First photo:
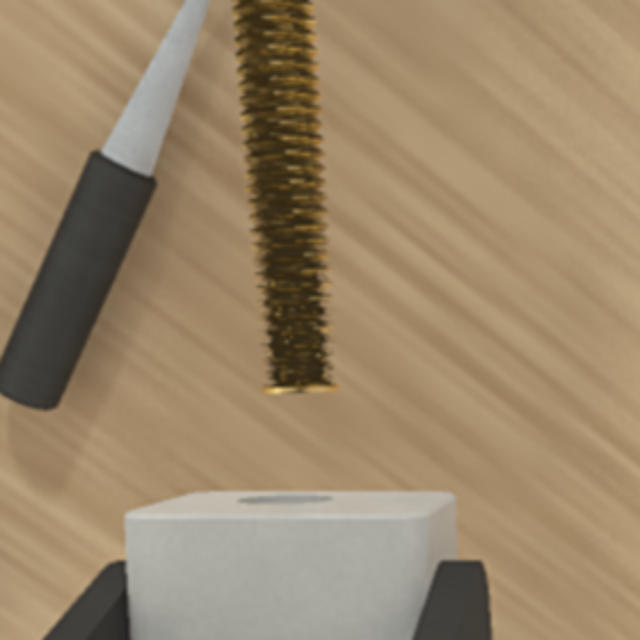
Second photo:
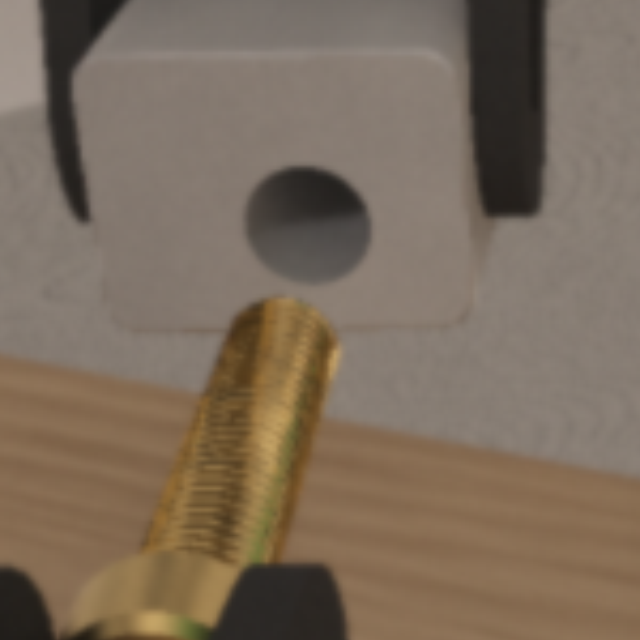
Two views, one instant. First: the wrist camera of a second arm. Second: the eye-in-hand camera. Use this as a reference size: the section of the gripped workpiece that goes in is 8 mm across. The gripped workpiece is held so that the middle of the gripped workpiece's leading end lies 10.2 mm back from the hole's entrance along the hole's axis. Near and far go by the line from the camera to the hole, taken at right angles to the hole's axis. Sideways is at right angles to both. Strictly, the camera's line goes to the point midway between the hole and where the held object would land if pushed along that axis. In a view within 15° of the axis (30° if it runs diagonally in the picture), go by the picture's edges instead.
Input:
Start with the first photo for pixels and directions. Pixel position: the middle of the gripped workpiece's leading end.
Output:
[300, 392]
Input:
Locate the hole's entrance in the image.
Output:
[285, 499]
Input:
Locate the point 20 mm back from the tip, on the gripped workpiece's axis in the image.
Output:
[286, 185]
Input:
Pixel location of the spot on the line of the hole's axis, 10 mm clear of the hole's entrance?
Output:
[282, 395]
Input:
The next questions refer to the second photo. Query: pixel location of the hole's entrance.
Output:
[308, 226]
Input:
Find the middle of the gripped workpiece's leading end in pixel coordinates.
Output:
[283, 347]
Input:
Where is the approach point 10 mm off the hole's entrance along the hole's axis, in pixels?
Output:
[283, 280]
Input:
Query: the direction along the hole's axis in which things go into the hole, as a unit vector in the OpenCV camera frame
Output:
[0.01, -0.47, 0.88]
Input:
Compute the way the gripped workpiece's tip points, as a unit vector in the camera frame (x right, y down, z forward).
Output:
[-0.03, -0.46, 0.89]
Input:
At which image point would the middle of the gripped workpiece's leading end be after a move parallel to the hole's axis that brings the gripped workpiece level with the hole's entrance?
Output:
[307, 289]
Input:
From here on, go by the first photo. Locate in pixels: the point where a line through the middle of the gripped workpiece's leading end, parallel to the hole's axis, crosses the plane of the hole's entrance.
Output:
[304, 494]
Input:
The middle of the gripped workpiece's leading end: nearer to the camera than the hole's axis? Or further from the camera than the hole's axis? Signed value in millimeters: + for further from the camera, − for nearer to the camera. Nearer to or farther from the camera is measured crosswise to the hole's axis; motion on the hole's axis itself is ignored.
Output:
+5
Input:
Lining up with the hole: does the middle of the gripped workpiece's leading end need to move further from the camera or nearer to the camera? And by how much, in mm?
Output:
5 mm nearer
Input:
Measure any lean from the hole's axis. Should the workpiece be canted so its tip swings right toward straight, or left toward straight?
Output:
Left
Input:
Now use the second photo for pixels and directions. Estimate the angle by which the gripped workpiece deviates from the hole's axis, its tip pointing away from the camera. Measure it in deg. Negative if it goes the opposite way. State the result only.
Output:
+1
